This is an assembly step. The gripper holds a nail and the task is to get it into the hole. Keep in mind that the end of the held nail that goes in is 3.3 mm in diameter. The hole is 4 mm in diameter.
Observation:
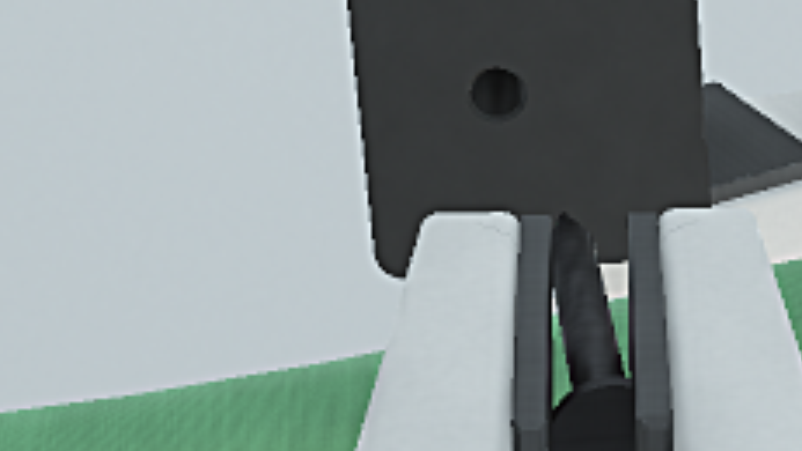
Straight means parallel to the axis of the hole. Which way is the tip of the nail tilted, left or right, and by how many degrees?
Left, 6 degrees
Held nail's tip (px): (563, 215)
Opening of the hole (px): (496, 94)
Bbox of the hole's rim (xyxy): [470, 70, 522, 118]
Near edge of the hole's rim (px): (497, 70)
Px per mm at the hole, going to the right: 12.9
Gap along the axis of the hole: 19.4 mm
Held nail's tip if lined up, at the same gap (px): (487, 205)
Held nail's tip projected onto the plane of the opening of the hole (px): (565, 103)
